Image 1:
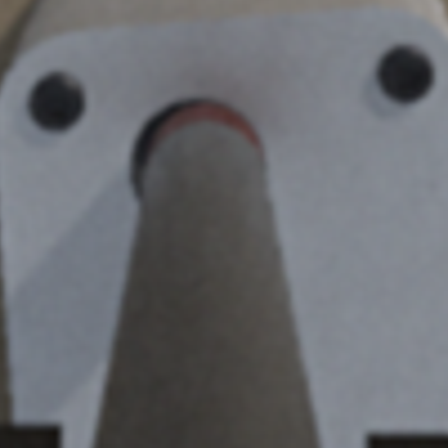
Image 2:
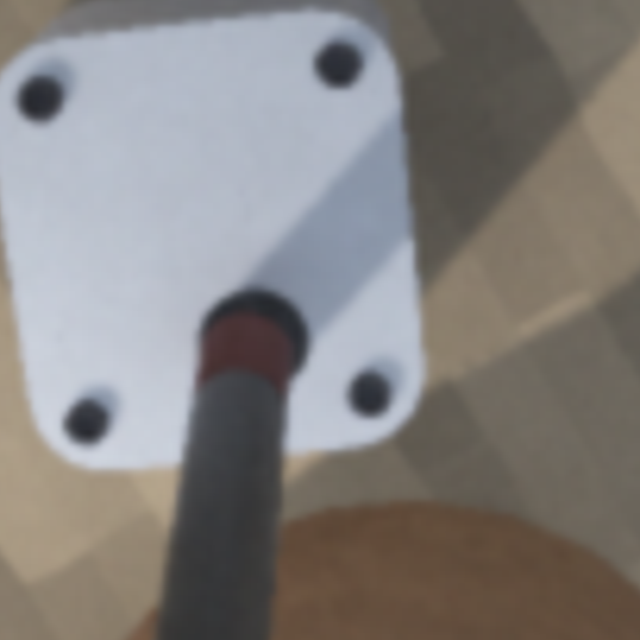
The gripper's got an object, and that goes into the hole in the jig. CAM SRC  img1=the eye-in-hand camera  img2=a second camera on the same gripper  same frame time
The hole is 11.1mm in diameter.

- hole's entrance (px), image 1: (197, 167)
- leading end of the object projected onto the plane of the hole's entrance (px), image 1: (206, 158)
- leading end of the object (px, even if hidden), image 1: (205, 161)
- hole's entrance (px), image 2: (253, 342)
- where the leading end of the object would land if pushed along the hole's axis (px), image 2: (246, 349)
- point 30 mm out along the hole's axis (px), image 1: (188, 301)
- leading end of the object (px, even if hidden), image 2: (246, 352)
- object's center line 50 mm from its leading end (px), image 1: (206, 275)
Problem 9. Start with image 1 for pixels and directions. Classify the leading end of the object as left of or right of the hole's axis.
right
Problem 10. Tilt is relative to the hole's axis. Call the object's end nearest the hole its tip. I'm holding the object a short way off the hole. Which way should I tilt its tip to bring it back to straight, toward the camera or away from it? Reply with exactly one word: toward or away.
toward
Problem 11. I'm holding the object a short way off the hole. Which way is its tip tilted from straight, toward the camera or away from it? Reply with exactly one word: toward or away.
away
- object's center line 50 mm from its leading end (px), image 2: (213, 626)
